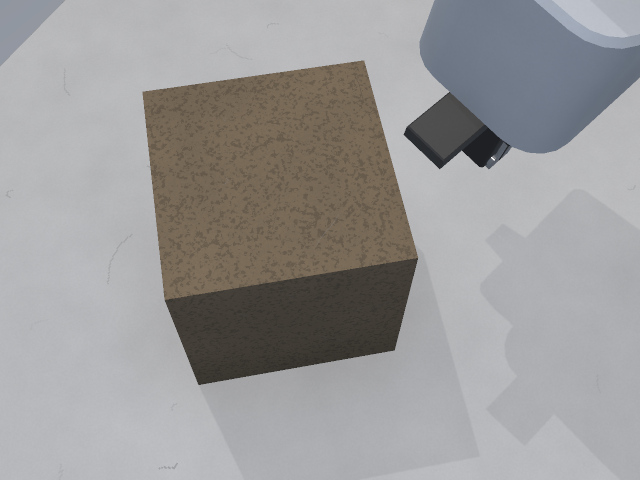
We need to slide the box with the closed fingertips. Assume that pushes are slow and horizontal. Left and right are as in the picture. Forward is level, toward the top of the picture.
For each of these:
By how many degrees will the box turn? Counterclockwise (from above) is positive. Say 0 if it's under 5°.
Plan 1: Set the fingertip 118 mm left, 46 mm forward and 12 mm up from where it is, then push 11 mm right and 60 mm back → 26
